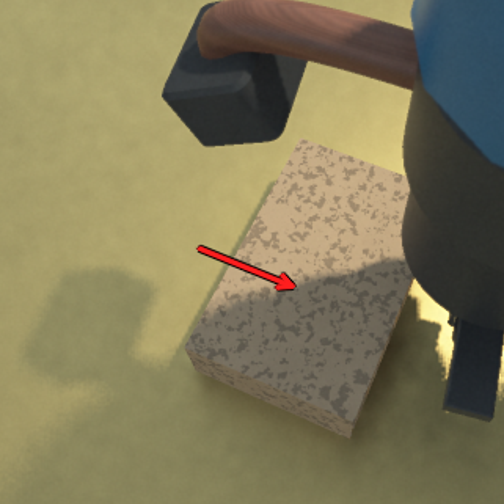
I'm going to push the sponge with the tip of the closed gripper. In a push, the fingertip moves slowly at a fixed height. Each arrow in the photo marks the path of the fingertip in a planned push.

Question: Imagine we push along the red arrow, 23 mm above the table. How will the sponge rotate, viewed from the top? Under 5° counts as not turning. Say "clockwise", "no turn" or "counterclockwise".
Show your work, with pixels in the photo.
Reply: The push goes from (199, 248) to (291, 286).
In the photo, it goes mostly right.
The center of mass is at (323, 279). Projected to the push's height, it's at (323, 271).
The push's line passes below the center of mass.
Pushing right, below the center of mass, turns it counterclockwise.
Answer: counterclockwise
